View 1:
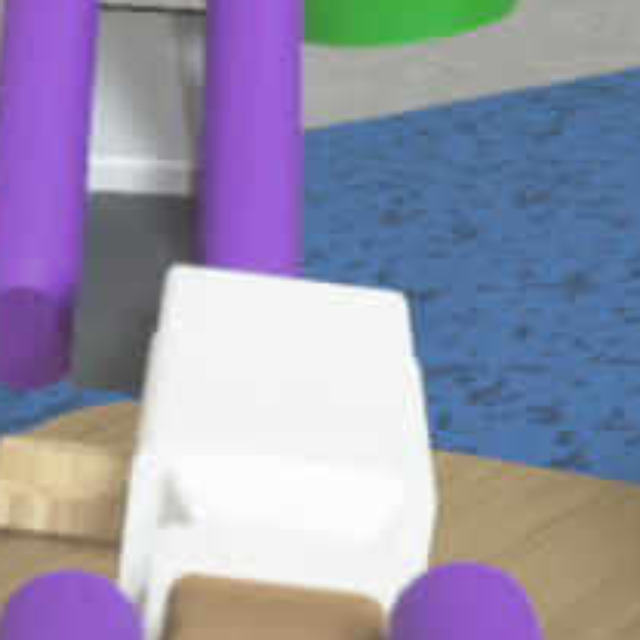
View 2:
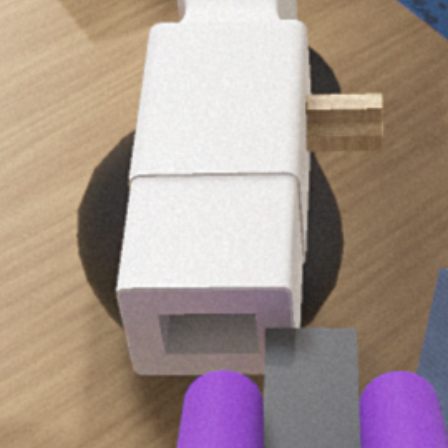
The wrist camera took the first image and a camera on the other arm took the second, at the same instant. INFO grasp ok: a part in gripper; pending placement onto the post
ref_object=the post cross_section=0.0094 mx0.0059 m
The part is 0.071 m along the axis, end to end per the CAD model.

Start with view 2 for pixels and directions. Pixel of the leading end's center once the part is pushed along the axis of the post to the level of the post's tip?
(208, 345)
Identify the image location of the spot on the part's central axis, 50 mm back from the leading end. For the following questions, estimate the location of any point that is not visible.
(236, 24)
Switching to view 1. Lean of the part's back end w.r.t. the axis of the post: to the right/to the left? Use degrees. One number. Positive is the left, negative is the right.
2
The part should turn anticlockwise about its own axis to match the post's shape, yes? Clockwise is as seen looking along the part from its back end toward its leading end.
Yes
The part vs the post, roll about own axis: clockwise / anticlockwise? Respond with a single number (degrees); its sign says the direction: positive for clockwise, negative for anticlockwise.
4
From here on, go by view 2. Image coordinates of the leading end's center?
(209, 334)
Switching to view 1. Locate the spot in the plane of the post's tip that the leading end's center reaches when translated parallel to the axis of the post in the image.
(274, 363)
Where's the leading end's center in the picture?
(275, 370)
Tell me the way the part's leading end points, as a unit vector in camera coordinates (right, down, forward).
[0.04, -0.37, 0.93]
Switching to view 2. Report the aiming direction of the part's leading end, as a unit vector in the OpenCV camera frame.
[-0.06, 0.79, -0.60]
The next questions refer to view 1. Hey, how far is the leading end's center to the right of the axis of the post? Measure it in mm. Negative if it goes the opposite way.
10.6
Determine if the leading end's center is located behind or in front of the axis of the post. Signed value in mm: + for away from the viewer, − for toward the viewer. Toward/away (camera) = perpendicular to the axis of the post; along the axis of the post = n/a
0.9
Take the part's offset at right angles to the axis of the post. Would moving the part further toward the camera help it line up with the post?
Yes
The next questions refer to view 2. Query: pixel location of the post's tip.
(310, 346)
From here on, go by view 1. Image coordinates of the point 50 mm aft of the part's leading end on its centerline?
(270, 635)
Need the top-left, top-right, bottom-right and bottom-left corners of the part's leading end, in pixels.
(167, 262), (408, 292), (380, 474), (145, 445)
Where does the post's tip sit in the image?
(134, 355)
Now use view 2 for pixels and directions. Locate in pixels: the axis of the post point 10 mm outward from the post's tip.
(309, 273)
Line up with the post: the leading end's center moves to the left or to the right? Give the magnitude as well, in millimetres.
Right, 10.6 mm
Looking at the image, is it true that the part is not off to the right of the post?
Yes
